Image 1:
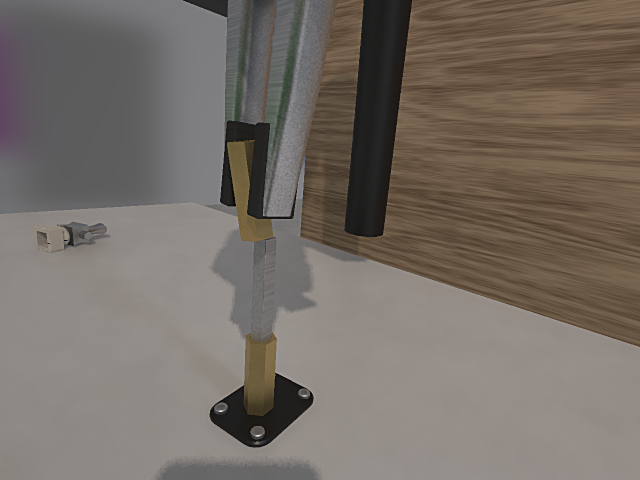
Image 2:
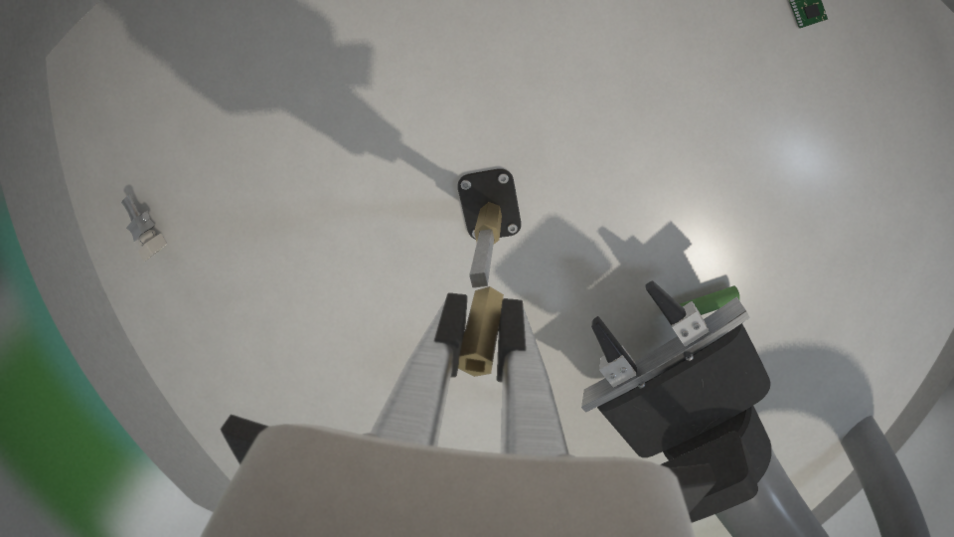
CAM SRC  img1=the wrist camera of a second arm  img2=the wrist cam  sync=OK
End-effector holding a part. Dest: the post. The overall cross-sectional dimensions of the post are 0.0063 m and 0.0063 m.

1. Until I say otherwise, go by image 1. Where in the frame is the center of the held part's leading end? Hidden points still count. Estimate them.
(257, 236)

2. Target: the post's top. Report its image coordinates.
(265, 237)

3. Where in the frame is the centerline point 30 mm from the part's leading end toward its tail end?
(246, 153)

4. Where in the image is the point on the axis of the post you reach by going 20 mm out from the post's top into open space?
(267, 185)

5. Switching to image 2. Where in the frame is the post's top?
(478, 280)

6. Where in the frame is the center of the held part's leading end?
(488, 298)

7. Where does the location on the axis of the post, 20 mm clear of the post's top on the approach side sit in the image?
(473, 309)

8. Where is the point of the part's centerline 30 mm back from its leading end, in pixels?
(476, 356)

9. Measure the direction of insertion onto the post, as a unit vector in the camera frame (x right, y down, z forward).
[0.10, -0.48, 0.87]

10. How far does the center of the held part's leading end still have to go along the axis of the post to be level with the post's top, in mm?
2.1 mm

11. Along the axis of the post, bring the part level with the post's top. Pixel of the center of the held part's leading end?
(489, 295)

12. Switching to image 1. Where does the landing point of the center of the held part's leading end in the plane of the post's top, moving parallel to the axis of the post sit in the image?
(257, 242)

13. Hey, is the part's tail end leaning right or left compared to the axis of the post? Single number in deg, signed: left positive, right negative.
9

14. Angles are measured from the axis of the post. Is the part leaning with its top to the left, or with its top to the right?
Top to the left

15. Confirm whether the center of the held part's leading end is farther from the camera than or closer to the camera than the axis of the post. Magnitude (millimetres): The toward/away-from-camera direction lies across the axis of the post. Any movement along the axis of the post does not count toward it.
Closer, 7.5 mm

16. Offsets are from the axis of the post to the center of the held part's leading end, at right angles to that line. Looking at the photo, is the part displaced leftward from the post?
Yes

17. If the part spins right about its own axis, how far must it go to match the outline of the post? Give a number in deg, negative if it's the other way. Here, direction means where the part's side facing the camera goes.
16

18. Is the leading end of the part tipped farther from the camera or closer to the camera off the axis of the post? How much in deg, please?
Farther, 2°

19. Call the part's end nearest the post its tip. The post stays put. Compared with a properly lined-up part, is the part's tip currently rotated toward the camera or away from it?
The tip is rotated 2° away from the camera.

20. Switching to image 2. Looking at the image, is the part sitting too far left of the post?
No

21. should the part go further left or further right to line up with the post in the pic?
further left

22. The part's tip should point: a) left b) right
a

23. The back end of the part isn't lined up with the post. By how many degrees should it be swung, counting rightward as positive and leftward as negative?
+2°
